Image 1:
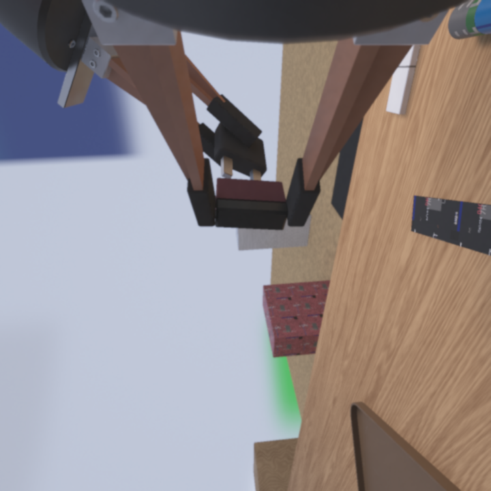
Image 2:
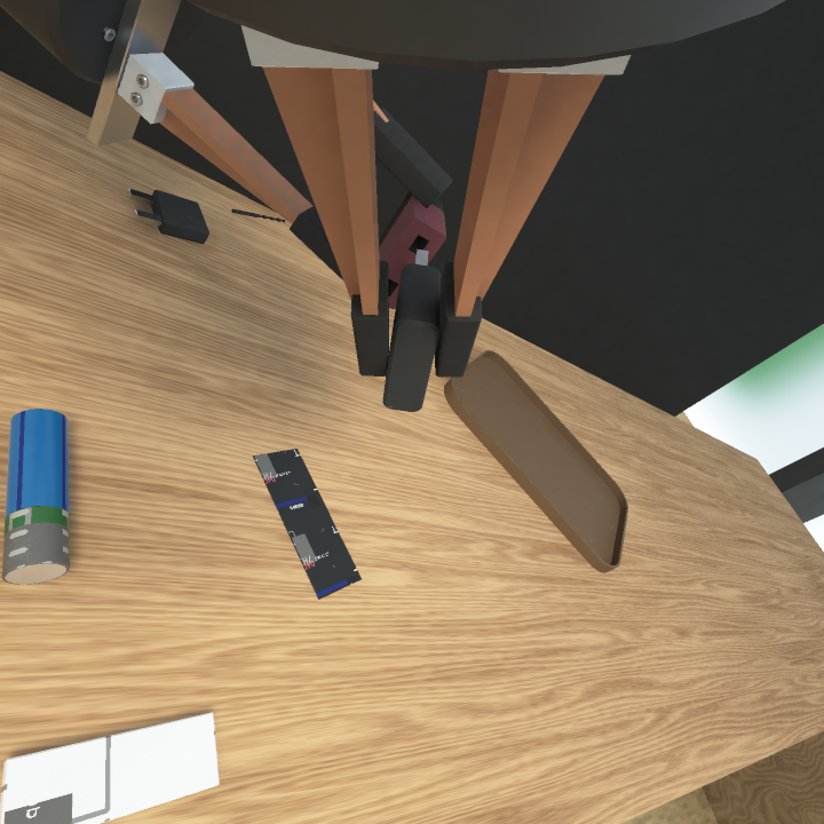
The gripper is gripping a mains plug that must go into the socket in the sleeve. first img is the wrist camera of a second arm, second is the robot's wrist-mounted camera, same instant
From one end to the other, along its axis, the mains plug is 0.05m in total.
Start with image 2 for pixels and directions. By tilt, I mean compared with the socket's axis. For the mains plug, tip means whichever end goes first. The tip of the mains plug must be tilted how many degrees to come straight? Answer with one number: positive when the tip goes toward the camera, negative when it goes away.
+2.7°

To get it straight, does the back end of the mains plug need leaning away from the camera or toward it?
Away from the camera

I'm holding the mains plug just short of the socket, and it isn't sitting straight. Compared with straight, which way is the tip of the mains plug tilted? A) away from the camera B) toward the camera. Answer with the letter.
A

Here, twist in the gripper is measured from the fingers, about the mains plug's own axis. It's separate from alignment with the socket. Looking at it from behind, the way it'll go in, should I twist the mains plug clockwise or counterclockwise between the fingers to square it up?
counterclockwise

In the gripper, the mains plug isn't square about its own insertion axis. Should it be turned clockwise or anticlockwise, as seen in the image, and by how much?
anticlockwise, 6.7°

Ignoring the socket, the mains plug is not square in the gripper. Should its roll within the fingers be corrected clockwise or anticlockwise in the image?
Anticlockwise

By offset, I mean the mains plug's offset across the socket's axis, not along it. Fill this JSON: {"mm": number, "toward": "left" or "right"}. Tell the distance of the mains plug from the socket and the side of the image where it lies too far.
{"mm": 5.0, "toward": "right"}

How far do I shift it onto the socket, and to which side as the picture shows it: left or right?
5.0 mm to the left

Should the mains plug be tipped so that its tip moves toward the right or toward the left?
Its tip should move toward the left.

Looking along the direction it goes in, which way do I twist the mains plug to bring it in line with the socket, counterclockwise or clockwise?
Twist it 23.8° clockwise.

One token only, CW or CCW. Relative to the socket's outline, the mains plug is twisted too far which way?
CCW
